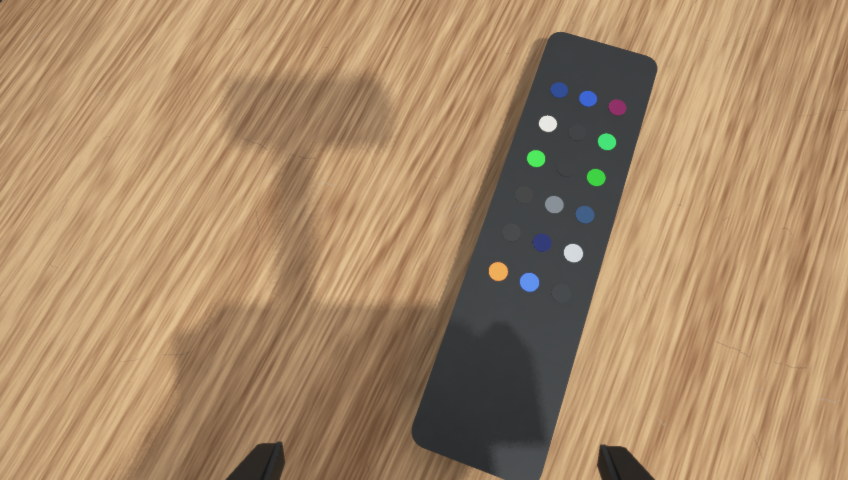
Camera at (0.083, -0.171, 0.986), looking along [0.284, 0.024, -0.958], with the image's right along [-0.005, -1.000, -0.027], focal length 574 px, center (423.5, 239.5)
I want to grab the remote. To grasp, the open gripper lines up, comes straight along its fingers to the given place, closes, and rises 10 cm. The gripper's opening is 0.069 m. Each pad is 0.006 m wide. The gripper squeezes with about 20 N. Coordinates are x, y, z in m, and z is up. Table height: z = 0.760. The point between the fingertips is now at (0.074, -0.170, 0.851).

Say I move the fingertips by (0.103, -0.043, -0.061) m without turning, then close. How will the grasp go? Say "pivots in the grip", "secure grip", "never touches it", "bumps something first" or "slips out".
never touches it

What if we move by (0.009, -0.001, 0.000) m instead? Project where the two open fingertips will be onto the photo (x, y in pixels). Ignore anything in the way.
(293, 407) and (600, 409)

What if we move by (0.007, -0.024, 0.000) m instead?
(393, 416) and (705, 419)
